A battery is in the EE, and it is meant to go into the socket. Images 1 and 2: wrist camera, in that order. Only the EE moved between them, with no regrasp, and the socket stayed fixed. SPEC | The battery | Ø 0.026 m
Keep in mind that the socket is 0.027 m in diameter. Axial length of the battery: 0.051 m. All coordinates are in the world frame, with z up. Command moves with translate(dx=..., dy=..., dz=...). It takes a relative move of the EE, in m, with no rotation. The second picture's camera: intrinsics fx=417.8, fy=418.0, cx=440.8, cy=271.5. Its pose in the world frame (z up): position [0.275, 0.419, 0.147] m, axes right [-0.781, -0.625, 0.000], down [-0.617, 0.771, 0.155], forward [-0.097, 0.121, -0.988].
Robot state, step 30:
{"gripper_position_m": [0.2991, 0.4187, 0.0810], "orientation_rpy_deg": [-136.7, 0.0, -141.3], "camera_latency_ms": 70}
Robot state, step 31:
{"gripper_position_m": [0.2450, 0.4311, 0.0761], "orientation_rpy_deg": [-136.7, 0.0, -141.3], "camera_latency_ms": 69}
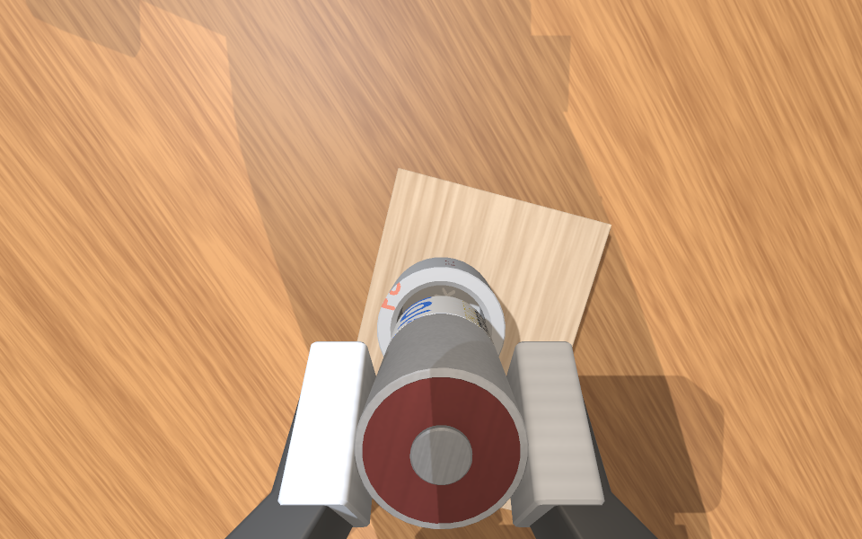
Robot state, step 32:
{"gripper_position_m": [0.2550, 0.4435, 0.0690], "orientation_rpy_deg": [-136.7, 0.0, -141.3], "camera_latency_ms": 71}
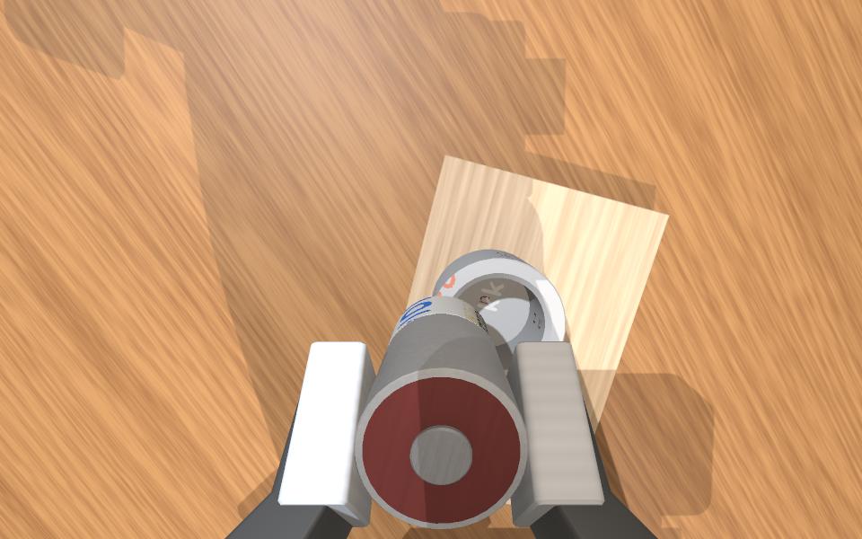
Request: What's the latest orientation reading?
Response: [-136.7, 0.0, -141.3]
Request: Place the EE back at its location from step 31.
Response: translate(dx=-0.0100, dy=-0.0124, dz=0.0071)
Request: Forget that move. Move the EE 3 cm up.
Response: translate(dx=0.0000, dy=0.0000, dz=0.0300)
